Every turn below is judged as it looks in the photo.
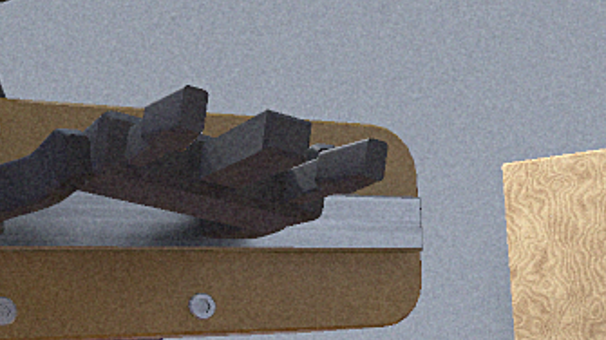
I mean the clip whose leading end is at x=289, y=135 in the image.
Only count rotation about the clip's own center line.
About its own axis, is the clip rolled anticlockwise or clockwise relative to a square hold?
clockwise
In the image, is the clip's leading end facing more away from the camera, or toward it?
toward
